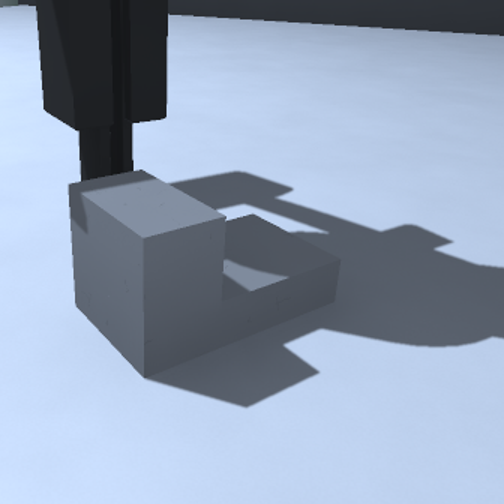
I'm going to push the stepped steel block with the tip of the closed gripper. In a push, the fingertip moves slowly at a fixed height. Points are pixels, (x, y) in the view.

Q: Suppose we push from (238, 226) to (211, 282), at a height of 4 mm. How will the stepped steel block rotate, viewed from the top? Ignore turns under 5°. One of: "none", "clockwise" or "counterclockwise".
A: clockwise
